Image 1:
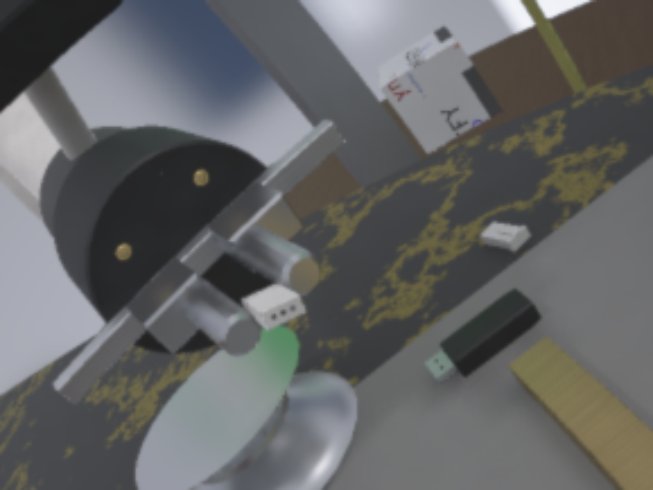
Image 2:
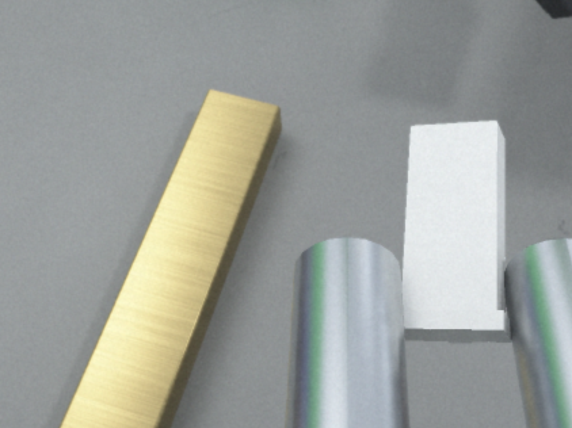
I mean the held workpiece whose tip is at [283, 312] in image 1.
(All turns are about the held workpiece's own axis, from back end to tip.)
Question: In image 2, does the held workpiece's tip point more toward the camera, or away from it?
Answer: away
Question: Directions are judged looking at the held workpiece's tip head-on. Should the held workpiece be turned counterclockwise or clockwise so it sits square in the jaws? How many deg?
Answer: 19 deg counterclockwise
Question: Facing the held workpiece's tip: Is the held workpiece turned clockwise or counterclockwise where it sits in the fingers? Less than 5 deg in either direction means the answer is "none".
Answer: clockwise
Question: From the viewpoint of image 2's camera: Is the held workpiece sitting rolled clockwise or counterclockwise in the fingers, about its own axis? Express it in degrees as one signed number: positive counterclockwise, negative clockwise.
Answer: 19
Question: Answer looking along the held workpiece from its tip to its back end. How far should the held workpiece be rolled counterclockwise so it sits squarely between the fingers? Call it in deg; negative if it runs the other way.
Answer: 19
